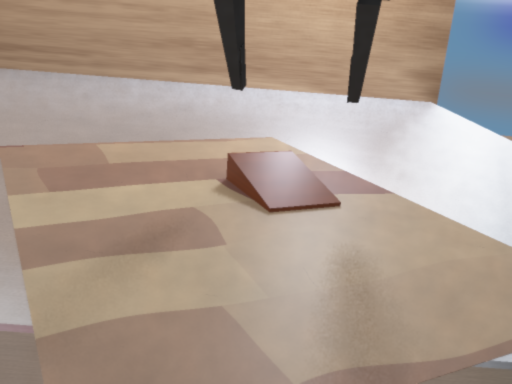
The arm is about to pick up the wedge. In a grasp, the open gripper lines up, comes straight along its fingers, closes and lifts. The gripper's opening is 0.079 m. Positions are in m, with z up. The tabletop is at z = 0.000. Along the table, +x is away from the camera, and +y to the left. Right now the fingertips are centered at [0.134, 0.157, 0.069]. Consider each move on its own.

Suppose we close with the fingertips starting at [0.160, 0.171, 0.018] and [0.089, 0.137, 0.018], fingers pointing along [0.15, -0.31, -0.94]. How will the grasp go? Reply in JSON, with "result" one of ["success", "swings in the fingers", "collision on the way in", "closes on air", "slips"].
{"result": "slips"}

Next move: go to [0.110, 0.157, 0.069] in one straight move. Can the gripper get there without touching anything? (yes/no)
yes
